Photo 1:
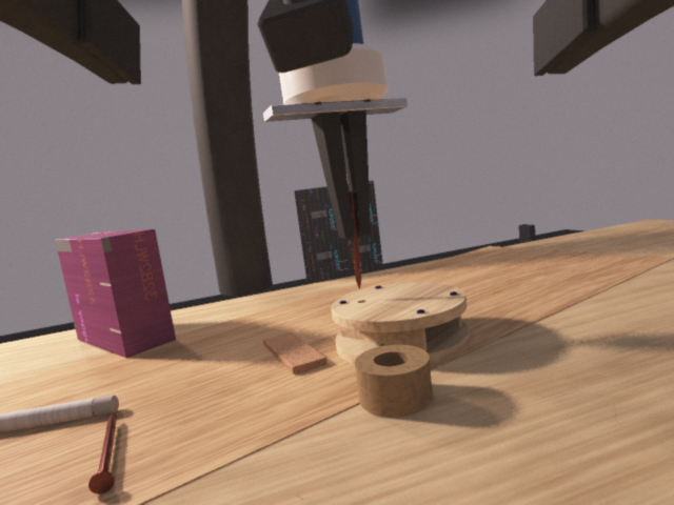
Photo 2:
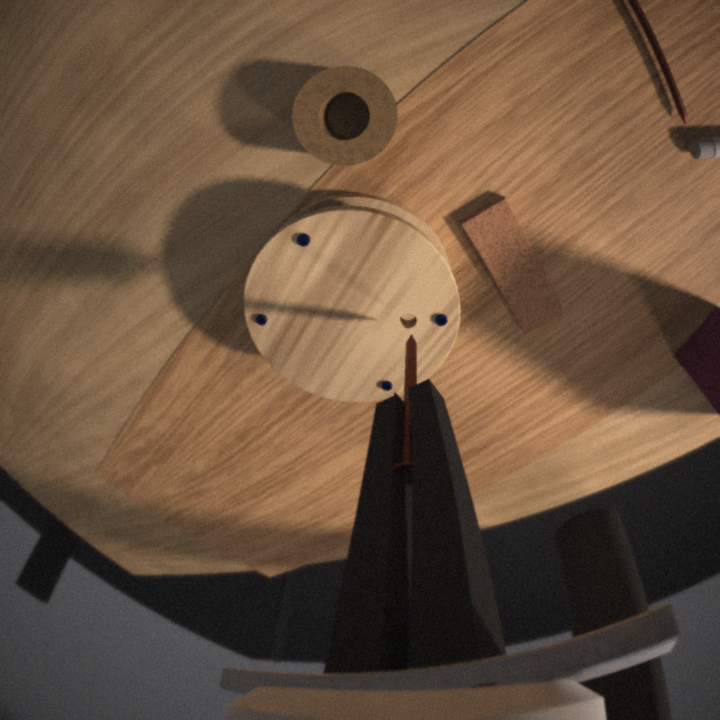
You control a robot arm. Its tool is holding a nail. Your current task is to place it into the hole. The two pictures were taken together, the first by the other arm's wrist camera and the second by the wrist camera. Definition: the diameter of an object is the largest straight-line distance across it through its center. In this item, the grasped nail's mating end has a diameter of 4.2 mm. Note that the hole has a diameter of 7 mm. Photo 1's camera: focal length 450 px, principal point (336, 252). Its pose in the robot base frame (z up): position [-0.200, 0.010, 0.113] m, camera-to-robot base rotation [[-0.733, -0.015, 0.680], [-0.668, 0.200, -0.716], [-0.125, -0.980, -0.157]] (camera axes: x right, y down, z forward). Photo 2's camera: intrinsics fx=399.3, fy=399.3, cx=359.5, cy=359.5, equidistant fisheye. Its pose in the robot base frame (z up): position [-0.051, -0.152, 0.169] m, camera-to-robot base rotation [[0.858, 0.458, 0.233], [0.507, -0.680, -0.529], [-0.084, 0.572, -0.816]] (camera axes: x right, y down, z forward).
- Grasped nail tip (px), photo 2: (411, 335)
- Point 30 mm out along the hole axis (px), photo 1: (357, 258)
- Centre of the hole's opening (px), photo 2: (408, 320)
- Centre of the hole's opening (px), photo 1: (362, 301)
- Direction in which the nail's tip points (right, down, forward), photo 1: [0.09, 0.99, 0.14]
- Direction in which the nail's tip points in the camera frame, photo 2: [0.11, -0.59, 0.80]
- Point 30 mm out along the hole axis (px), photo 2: (409, 364)
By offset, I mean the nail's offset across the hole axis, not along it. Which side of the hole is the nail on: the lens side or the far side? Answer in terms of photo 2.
the far side
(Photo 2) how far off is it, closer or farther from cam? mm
farther, 1.7 mm
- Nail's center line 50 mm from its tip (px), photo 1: (353, 216)
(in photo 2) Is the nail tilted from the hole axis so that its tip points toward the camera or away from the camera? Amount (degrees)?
Toward, 1 degree
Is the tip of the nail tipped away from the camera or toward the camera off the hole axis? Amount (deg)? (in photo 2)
Toward, 1 degree
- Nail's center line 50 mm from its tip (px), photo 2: (409, 429)
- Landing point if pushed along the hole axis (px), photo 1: (361, 300)
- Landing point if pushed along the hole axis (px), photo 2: (410, 324)
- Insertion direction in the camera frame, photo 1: [0.13, 0.98, 0.16]
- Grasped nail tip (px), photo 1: (359, 289)
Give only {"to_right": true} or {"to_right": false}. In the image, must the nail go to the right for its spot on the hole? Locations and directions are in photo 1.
{"to_right": true}
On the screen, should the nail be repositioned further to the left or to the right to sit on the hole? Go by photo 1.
It should be repositioned further to the right.
